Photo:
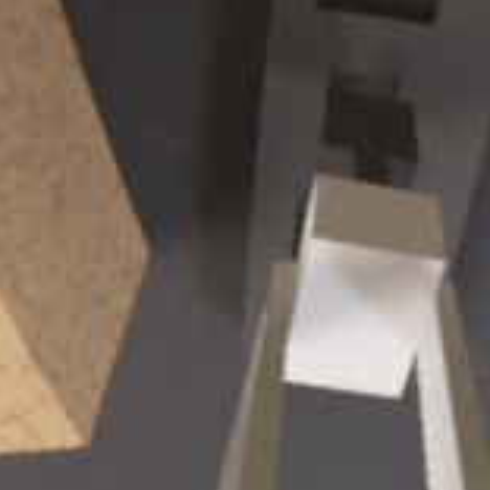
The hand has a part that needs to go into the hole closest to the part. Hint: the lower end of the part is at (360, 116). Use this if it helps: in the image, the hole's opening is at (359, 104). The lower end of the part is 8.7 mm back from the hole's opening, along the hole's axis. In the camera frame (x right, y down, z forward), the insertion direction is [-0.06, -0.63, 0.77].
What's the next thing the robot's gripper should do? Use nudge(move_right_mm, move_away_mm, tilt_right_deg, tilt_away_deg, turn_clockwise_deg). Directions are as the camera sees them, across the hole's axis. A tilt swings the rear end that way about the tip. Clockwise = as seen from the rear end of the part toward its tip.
nudge(-0.5, 0.5, 0, 0, -4)

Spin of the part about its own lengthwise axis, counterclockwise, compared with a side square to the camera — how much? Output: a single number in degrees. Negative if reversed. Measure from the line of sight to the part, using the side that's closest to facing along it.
-12

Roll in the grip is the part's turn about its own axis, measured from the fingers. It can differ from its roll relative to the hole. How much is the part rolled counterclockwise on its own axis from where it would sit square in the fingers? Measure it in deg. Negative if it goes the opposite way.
-4

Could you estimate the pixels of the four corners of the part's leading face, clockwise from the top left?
(342, 90), (390, 100), (378, 142), (332, 133)

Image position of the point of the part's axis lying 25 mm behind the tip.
(360, 162)

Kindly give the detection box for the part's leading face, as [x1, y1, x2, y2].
[332, 90, 390, 142]

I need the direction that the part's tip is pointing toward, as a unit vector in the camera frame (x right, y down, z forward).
[-0.07, -0.63, 0.77]

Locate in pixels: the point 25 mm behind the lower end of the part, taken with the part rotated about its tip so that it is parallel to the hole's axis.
(359, 162)

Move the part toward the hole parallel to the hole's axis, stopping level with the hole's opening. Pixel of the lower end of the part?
(361, 103)
